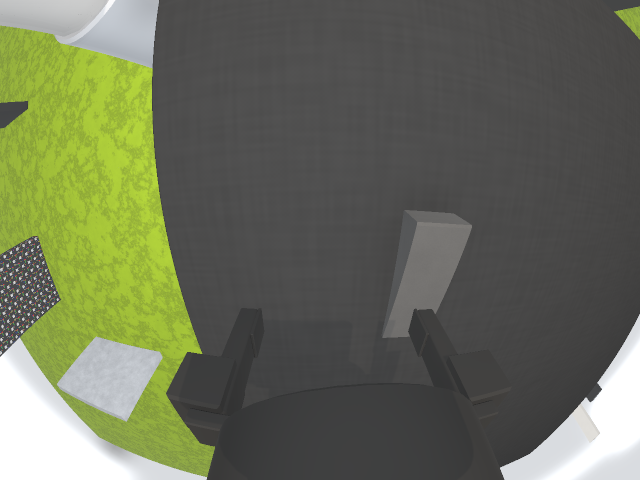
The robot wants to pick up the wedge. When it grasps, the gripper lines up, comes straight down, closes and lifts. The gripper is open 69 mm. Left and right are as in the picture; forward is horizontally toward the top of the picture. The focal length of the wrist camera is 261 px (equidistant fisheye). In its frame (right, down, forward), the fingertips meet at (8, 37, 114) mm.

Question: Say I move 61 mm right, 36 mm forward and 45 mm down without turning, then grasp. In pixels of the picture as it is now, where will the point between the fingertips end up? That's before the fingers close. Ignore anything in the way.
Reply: (438, 219)

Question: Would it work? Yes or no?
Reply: Yes
